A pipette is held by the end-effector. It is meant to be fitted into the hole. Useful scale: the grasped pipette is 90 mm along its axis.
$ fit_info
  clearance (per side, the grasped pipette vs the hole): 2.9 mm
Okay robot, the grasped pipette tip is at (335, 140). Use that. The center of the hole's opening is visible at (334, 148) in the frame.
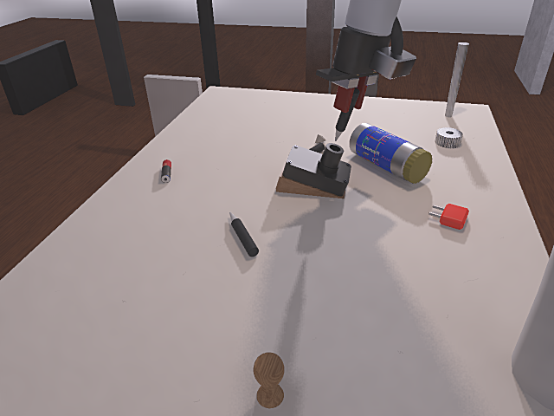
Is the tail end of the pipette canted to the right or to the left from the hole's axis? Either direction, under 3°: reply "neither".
neither

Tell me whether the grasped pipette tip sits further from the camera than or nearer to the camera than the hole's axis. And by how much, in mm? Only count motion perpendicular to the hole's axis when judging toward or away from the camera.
Hard to tell from this view: somewhere between 5 mm nearer and 8 mm further. I'd look again from closer, or from another side.

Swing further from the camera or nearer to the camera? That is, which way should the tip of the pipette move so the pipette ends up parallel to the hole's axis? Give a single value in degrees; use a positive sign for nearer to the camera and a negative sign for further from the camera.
17

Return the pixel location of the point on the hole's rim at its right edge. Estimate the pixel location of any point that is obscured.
(340, 150)

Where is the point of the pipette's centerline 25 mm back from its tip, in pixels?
(340, 128)

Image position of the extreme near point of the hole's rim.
(333, 150)

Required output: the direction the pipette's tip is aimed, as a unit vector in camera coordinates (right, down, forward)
[-0.16, 0.58, 0.80]

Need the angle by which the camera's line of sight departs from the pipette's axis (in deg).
46

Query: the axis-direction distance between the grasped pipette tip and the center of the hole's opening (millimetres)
10

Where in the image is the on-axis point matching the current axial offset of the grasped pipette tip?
(337, 141)

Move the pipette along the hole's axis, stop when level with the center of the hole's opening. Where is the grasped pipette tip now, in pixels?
(333, 146)
